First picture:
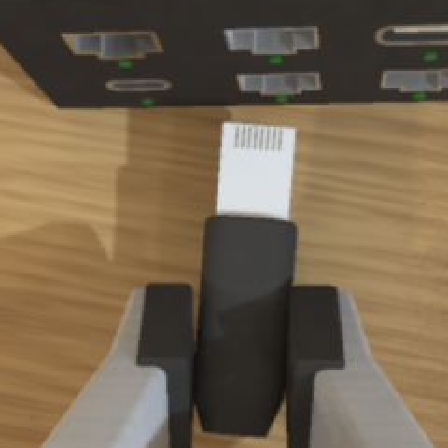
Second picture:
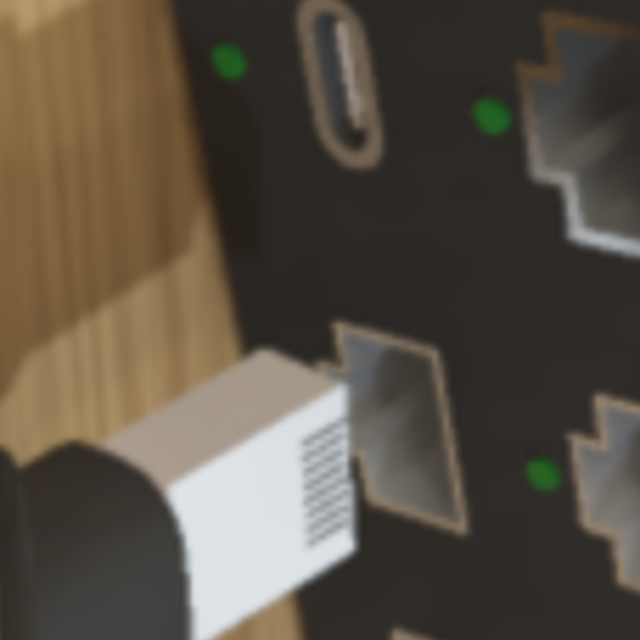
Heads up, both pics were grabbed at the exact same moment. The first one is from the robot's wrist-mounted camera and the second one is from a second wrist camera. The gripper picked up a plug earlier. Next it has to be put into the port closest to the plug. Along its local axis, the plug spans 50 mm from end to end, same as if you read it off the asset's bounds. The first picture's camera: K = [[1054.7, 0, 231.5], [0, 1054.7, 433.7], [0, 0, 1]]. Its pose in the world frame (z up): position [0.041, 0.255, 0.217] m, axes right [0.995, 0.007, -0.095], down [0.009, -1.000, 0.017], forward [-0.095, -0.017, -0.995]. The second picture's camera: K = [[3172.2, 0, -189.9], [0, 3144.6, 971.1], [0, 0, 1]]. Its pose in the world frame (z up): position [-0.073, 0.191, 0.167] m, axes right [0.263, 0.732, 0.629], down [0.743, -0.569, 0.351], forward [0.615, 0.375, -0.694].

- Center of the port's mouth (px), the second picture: [401, 428]
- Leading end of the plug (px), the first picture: [259, 129]
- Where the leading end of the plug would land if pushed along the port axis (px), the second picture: [396, 385]

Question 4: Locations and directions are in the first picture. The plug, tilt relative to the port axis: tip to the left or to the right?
Right

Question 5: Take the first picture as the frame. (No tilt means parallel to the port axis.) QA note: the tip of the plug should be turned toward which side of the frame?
Left
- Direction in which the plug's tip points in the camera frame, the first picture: [0.08, -0.99, -0.07]

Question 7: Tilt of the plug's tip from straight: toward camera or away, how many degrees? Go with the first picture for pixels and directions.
Toward, 3°

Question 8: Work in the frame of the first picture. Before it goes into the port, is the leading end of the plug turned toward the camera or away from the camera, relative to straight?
toward
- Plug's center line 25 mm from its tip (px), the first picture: [246, 282]
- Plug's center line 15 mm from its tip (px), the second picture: [126, 558]
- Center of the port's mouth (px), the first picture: [279, 82]
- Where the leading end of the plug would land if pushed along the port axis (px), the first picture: [259, 82]
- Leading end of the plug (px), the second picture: [311, 448]

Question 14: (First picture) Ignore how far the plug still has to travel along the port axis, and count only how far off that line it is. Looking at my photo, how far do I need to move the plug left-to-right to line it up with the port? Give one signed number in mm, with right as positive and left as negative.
+3 mm

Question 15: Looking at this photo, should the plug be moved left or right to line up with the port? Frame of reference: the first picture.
It should be moved right.
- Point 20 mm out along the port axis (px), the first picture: [278, 204]

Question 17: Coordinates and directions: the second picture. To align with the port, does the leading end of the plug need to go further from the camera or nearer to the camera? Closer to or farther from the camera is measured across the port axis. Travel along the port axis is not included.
Further

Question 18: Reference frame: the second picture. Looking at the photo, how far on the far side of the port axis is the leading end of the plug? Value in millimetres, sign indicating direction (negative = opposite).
-2

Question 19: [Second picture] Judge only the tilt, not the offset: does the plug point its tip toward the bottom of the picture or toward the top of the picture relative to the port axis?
Down

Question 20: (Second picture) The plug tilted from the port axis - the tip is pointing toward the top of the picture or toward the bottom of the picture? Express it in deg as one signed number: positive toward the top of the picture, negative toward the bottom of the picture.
-5
